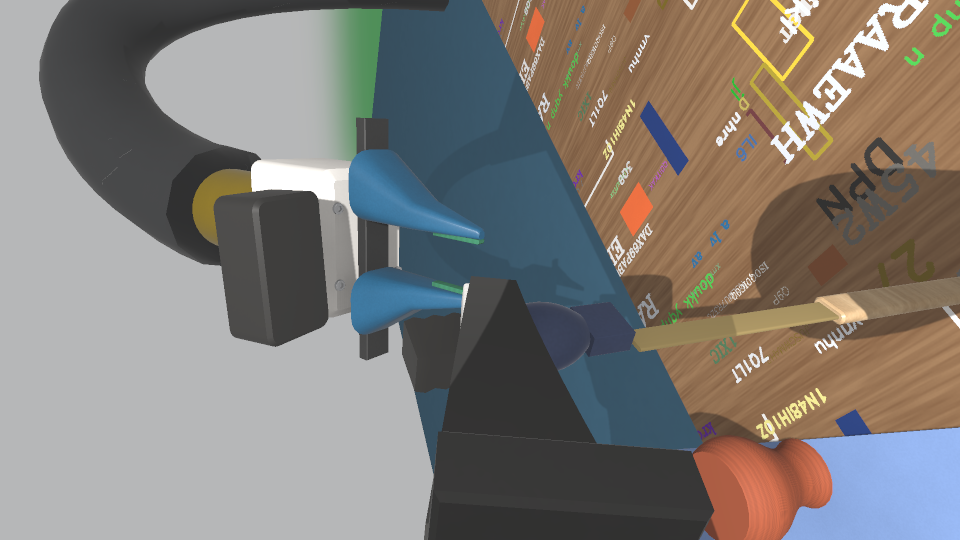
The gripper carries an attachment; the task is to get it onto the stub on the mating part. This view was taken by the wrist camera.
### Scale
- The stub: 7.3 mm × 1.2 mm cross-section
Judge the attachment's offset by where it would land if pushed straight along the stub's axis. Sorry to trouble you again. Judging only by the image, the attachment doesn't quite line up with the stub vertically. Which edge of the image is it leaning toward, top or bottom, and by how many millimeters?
Top, 4 mm

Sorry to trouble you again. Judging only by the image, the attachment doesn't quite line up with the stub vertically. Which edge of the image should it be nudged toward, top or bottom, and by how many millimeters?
Bottom, 4 mm

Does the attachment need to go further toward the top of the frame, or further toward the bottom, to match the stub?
Further toward the bottom
